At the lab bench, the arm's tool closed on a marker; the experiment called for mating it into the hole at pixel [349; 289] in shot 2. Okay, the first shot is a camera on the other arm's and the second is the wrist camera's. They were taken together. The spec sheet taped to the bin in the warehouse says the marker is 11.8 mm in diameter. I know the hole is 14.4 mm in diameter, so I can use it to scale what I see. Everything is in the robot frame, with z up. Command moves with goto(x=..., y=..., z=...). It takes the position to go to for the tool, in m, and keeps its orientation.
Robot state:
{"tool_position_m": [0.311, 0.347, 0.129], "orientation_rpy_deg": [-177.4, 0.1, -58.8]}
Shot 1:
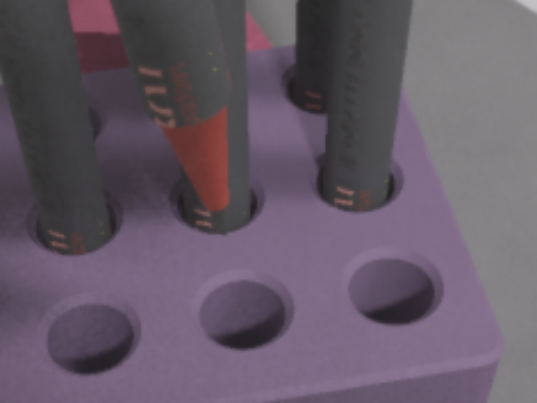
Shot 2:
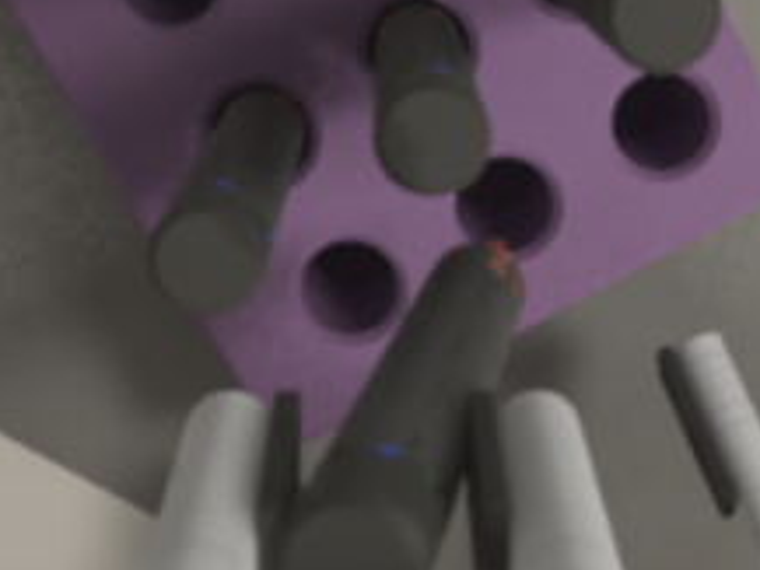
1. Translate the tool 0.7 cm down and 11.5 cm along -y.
goto(x=0.311, y=0.232, z=0.122)
